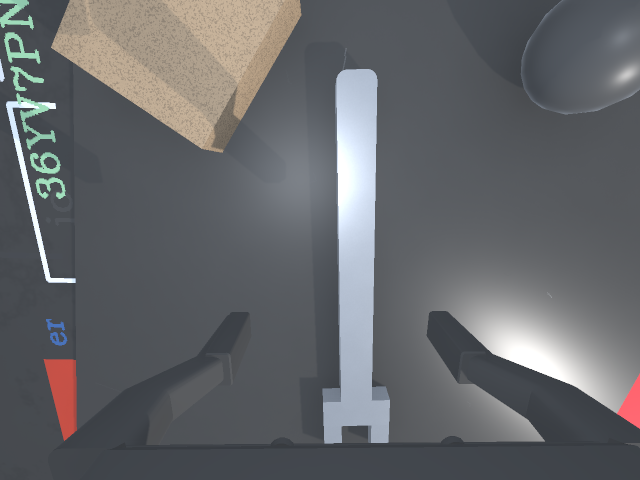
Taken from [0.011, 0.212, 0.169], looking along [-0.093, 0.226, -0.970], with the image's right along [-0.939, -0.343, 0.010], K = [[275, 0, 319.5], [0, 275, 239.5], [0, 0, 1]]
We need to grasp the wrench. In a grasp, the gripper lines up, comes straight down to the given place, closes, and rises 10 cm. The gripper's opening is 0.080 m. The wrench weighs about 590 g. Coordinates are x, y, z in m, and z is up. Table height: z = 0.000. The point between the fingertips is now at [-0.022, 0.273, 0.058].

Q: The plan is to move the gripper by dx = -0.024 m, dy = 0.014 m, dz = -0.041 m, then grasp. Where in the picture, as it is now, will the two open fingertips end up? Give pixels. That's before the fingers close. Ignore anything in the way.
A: [297, 320] and [426, 319]

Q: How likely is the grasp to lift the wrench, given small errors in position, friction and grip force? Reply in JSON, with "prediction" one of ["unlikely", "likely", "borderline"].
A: {"prediction": "unlikely"}

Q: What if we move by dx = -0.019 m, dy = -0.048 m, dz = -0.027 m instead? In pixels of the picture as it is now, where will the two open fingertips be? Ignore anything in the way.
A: [325, 229] and [479, 229]

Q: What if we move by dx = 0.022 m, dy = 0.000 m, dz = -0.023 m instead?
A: [220, 287] and [371, 287]

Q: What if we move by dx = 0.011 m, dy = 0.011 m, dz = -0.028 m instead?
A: [237, 309] and [381, 308]
